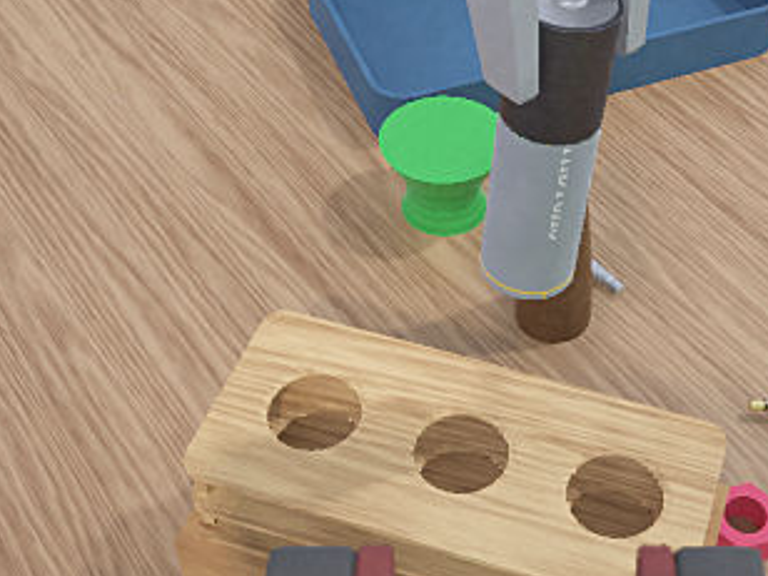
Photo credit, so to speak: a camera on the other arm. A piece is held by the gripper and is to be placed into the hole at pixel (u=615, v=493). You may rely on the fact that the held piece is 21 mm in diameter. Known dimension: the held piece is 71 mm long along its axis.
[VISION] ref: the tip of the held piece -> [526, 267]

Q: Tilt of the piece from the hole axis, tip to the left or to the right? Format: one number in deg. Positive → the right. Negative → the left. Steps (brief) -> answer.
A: Tip at [526, 267]
50 mm back along its center line: [555, 85]
If it were straight, that would be at [535, 92]
The difference has a component of 18.0 px to the right
At about 5.1 px/mm, that's 18.0 / 5.1 = 3.5 mm
Its back end leans asin(3.5 / 50) = 4° that way, so its tip points to the left
Final answer: -4

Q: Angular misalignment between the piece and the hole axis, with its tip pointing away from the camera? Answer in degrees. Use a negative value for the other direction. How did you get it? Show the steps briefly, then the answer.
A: Tip at [526, 267]
50 mm back along its center line: [555, 85]
If it were straight, that would be at [535, 92]
The difference has a component of 9.8 px further from the camera
At about 3.26 px/mm, that's 9.8 / 3.26 = 3.0 mm
Its back end leans asin(3.0 / 50) = 3° that way, so its tip points nearer to the camera
Final answer: -3

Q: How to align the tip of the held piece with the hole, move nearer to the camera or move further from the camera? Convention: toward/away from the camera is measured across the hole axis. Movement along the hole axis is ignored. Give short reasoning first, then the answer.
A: Tip at [526, 267], hole at [615, 493]
Gap along the axis ≈ 45.7 mm
Pushed straight in, it lands at [519, 393]
Its miss has a component of 89.0 px further from the camera
Scale that way ≈ 3.44 px/mm
Offset = 89.0 / 3.44 = 25.9 mm
Final answer: nearer
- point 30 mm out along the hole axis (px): [626, 415]
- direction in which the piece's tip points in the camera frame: [-0.11, 0.73, 0.67]
